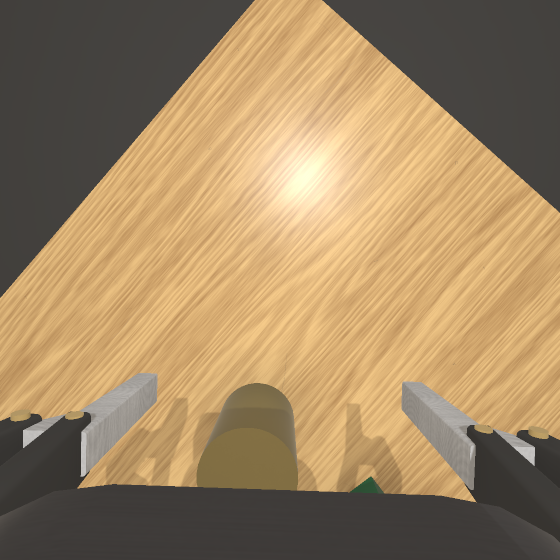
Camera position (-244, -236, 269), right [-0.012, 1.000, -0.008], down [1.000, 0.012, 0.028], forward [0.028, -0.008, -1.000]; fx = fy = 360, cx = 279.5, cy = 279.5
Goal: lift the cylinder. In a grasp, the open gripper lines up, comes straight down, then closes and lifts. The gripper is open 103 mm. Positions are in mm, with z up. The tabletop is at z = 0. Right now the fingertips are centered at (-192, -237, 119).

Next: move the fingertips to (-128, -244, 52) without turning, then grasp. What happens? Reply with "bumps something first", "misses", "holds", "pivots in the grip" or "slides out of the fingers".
holds
